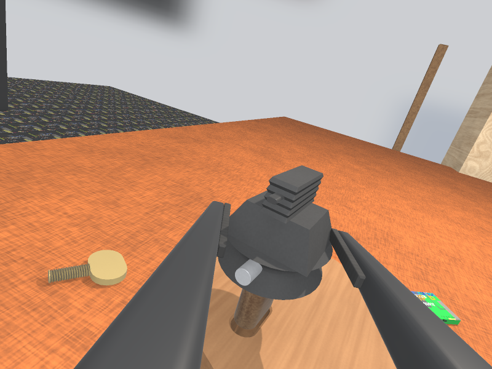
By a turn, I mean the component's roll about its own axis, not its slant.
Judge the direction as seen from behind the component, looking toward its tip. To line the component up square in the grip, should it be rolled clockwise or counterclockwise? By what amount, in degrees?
30° counterclockwise
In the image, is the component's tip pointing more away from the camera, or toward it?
away
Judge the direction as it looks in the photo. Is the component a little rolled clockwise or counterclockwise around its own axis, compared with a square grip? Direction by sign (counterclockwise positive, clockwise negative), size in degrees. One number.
-30
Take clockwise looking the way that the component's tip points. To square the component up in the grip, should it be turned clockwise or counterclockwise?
counterclockwise
